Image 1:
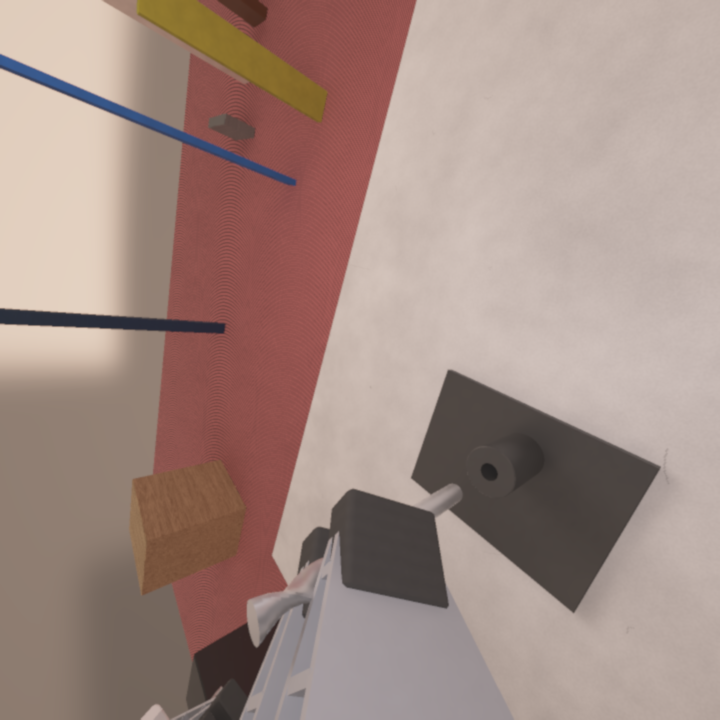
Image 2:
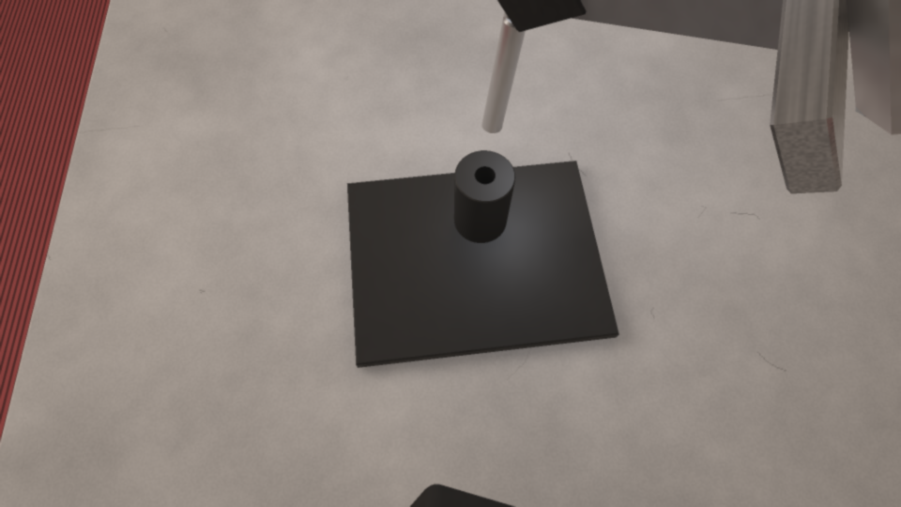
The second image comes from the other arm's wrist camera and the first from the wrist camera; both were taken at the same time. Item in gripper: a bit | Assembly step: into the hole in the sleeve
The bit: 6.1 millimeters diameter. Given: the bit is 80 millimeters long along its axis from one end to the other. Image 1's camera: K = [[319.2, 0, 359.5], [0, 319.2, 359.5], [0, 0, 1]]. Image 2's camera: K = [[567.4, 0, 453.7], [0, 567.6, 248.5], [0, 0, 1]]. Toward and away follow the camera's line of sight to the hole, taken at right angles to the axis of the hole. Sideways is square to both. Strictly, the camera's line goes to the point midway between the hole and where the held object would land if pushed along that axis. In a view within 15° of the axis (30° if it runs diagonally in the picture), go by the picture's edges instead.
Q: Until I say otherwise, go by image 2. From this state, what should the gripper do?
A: Tilt the bit's tail end 5° left and 10° toward the camera, pivoting on its leading end. Then push it straight in.
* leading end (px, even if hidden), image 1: (454, 492)
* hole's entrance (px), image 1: (489, 472)
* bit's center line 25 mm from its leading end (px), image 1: (421, 513)
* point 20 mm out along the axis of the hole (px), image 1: (463, 485)
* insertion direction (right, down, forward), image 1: [0.73, -0.01, 0.68]
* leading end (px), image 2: (491, 127)
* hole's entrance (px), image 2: (485, 175)
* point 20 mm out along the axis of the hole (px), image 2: (488, 140)
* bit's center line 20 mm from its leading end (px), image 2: (503, 72)
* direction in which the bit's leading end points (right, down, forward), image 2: [-0.11, 0.55, 0.83]
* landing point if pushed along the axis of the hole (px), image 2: (486, 175)
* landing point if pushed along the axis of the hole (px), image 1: (489, 473)
